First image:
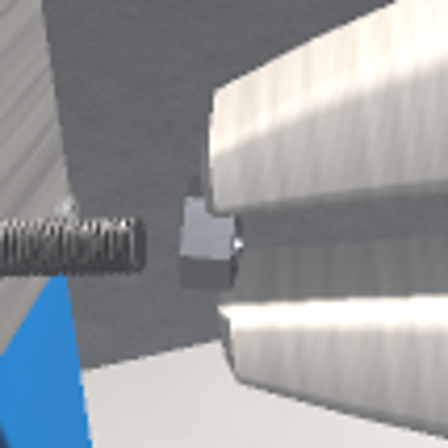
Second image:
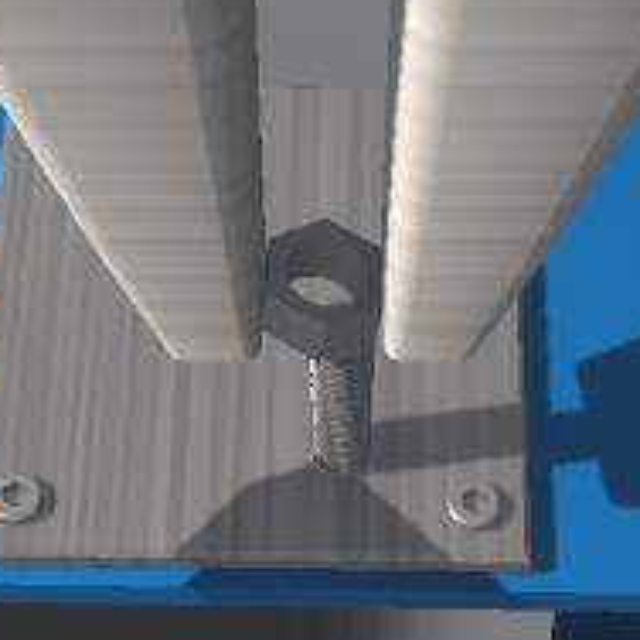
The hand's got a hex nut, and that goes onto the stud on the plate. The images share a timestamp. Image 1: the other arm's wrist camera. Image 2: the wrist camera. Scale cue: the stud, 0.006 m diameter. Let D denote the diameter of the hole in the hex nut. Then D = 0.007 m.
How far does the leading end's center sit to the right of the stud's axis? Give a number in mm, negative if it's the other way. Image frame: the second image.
-2.2
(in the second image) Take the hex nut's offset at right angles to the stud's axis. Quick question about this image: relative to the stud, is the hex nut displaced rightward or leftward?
It's displaced leftward.
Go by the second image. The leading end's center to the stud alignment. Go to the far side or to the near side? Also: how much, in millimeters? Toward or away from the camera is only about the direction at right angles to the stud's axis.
far side, 1.8 mm
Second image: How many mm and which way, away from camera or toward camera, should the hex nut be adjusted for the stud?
1.8 mm away from the camera.
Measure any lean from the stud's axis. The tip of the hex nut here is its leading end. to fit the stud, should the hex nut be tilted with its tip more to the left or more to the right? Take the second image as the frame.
right
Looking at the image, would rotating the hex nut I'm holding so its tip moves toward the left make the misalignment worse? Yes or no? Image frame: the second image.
Yes
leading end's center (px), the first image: [185, 231]
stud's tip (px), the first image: [140, 245]
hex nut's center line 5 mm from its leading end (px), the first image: [236, 235]
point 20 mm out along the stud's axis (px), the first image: [342, 239]
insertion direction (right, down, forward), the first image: [-0.95, 0.04, 0.30]
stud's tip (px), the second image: [342, 328]
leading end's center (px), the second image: [317, 310]
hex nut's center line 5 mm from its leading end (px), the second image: [326, 272]
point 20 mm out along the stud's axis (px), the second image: [345, 175]
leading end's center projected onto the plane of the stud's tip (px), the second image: [317, 345]
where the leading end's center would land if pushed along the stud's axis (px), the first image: [133, 232]
